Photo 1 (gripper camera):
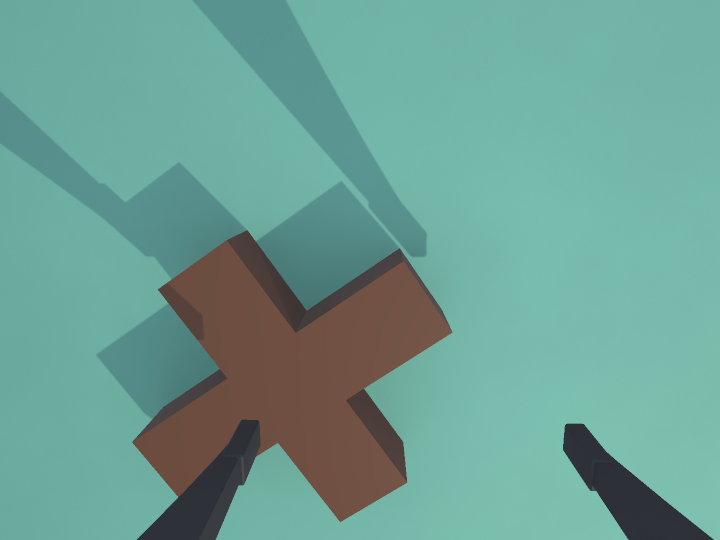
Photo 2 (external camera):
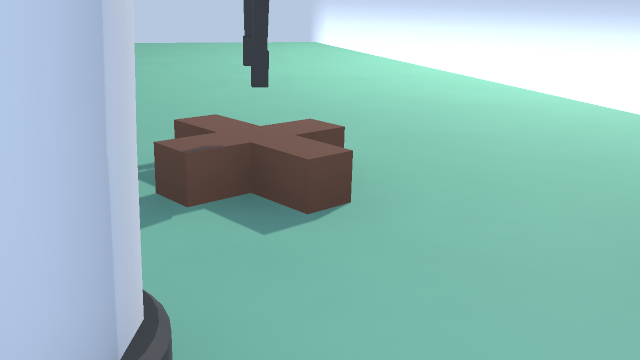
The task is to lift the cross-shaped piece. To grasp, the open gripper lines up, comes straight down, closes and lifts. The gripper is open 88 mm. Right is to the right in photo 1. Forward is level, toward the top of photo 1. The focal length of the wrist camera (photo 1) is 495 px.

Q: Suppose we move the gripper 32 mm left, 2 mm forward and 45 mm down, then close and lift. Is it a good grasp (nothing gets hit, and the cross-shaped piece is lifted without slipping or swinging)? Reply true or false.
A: true

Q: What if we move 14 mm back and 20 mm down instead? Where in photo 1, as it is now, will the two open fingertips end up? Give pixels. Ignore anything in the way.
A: (275, 439) and (537, 443)

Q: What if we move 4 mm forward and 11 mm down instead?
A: (268, 401) and (550, 404)

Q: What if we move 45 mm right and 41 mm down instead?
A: (404, 377) and (644, 379)
